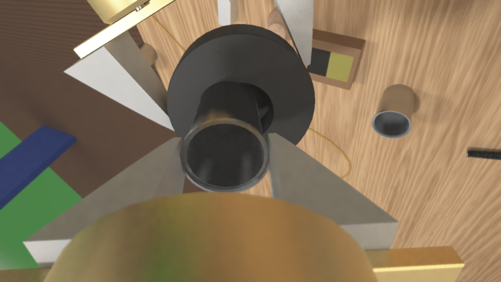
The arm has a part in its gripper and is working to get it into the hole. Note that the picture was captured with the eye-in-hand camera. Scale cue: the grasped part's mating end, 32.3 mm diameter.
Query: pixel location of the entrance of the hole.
[240, 114]
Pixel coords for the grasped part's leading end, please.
[228, 109]
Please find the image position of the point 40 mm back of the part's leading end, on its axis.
[226, 150]
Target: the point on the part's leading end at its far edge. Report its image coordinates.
[228, 134]
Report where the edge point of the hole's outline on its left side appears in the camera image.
[207, 113]
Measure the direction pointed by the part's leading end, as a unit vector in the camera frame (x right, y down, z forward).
[-0.04, -0.54, 0.84]
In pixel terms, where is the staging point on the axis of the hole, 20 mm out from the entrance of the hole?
[241, 132]
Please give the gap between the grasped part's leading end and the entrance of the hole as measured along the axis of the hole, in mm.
0.2 mm
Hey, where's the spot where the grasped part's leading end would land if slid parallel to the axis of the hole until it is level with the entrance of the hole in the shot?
[228, 109]
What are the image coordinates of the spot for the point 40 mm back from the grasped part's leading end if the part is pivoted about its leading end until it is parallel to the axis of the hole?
[226, 150]
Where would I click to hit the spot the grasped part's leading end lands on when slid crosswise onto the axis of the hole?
[240, 114]
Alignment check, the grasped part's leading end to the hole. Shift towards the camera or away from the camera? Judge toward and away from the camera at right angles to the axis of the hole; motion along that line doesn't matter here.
away
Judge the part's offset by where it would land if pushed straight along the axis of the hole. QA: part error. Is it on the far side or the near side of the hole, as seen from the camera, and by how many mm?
Near side, 3.0 mm
